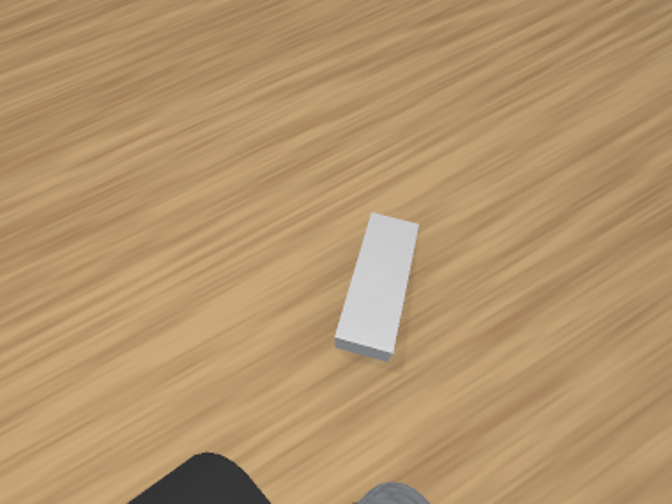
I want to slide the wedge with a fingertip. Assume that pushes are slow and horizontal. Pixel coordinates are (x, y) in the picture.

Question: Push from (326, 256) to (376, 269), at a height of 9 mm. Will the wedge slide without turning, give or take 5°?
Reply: No
